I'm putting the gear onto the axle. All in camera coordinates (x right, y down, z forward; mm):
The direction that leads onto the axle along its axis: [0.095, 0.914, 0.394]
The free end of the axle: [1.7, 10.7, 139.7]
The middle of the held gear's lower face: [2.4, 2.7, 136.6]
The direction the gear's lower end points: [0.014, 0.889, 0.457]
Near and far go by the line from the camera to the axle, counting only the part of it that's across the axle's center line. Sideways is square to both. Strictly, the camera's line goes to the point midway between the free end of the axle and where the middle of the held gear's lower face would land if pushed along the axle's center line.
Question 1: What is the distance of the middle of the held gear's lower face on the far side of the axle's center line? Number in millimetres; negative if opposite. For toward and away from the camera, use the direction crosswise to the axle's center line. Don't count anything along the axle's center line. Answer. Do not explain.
0

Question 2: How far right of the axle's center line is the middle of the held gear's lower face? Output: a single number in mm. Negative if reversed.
2

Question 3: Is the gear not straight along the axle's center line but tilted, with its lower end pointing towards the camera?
No

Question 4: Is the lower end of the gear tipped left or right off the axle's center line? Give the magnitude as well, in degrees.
Left, 5°
